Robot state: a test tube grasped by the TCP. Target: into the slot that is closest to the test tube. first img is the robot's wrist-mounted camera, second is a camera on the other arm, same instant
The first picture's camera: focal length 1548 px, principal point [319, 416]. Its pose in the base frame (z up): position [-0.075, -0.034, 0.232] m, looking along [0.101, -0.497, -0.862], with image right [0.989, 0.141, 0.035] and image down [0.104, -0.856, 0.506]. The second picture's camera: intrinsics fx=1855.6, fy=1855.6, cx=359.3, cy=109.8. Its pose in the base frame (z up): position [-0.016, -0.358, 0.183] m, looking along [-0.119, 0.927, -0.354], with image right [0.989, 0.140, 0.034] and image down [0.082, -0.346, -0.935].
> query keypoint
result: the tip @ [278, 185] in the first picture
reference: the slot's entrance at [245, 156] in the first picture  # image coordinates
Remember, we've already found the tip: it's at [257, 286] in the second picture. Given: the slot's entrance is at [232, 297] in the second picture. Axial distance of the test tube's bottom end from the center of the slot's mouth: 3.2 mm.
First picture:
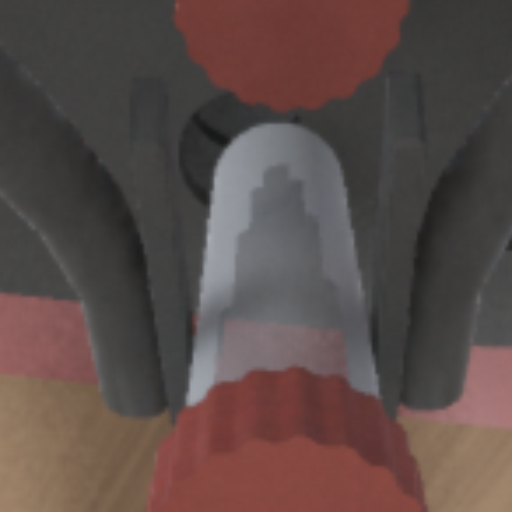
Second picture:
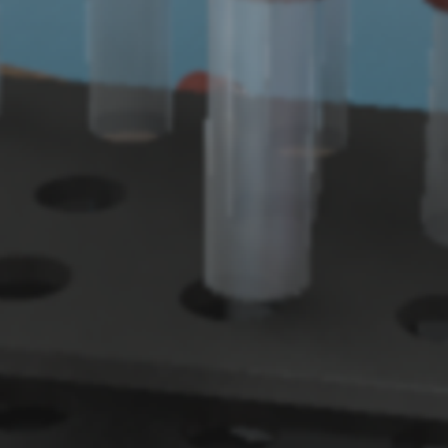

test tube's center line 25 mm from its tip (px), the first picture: [280, 248]
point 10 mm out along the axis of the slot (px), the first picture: [245, 187]
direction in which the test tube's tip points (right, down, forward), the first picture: [-0.03, -0.40, 0.92]
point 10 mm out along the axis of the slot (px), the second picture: [233, 239]
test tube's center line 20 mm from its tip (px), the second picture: [259, 162]
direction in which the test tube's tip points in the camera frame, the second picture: [-0.03, 0.97, 0.24]
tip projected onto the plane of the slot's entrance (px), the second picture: [256, 305]
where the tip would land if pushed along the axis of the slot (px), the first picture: [278, 175]

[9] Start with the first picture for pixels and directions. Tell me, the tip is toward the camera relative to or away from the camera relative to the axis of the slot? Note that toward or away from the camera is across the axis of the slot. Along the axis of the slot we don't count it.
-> away

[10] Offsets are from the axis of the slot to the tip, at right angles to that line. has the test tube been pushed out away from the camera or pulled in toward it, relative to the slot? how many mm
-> pushed out away from the camera, 2.5 mm

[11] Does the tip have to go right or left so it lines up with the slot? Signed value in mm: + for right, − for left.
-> -4.0

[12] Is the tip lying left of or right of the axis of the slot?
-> right

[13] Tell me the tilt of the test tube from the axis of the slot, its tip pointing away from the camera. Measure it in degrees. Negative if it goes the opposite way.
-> 7

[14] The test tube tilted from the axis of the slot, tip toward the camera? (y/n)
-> no

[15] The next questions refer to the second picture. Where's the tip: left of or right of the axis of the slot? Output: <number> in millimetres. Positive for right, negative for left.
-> 3.8

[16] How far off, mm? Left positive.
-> -3.8 mm
